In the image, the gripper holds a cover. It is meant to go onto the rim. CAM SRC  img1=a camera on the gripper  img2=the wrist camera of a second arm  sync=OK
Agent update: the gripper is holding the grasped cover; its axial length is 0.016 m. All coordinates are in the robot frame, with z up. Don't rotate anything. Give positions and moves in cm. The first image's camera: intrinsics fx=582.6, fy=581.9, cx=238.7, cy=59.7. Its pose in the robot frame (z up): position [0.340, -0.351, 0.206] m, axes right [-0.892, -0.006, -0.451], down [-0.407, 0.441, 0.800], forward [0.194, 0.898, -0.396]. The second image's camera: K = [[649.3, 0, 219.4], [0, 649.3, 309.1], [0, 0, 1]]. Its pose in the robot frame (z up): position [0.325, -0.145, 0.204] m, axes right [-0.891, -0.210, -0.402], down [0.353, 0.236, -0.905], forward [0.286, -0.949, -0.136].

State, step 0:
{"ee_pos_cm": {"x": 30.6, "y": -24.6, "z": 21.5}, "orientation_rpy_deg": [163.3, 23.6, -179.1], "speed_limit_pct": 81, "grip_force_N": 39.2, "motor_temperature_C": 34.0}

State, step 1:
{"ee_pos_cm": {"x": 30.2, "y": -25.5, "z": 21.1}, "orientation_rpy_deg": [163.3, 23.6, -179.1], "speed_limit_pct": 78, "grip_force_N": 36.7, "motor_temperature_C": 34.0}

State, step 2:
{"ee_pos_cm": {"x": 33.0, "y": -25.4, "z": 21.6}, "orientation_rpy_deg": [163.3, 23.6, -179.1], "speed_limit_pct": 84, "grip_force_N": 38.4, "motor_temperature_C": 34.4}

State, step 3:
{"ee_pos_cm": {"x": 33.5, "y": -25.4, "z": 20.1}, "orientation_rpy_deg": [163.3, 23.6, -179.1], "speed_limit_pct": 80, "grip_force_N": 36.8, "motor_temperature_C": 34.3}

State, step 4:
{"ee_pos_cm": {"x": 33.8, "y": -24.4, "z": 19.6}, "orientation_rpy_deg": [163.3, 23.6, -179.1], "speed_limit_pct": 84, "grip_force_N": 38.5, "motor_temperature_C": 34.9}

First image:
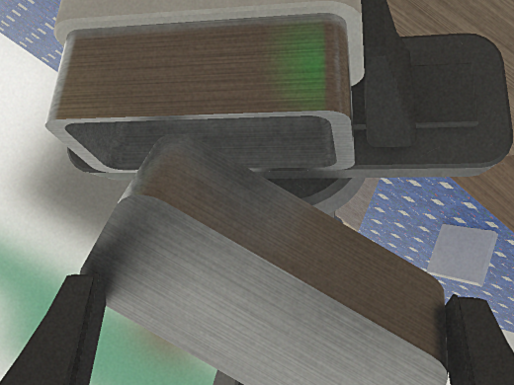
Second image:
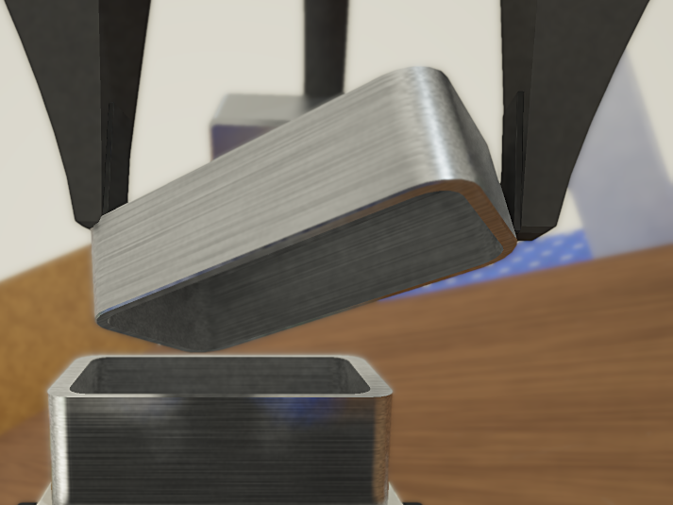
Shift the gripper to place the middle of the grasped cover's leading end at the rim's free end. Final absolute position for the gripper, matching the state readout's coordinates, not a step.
{"x": 35.7, "y": -25.3, "z": 18.6}
